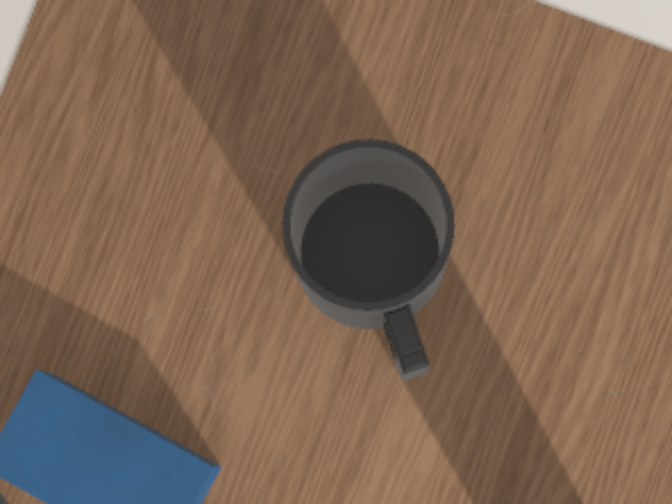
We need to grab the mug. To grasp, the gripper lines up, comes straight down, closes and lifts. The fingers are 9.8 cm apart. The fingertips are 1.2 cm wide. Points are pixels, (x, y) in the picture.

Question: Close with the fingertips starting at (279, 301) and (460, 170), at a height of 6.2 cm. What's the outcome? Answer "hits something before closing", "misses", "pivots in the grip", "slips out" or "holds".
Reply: holds
